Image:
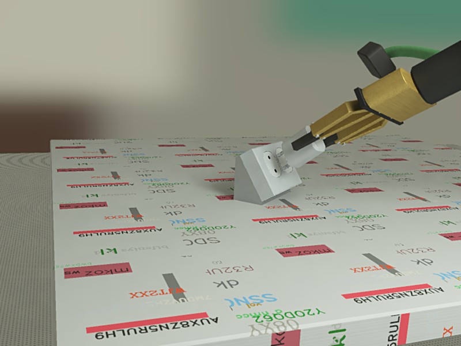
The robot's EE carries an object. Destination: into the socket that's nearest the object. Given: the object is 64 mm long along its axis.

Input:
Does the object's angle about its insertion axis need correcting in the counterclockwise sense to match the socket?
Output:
Yes.
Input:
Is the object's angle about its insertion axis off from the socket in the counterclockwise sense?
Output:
No.
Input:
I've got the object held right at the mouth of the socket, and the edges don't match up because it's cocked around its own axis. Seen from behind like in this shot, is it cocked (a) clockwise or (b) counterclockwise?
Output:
a
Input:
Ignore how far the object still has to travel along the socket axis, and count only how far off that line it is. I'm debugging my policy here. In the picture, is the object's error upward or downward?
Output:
Downward
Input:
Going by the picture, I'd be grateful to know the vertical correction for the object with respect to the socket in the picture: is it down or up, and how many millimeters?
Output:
Up, 3 mm
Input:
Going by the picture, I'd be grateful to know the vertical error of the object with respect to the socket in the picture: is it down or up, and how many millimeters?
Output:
Down, 3 mm
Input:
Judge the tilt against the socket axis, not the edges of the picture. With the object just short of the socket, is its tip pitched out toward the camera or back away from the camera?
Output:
Back away from the camera
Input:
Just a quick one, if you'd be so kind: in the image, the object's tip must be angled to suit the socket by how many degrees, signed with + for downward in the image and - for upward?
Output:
-6°
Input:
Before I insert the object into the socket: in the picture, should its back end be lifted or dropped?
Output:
Dropped
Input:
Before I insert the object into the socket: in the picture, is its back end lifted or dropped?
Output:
Lifted
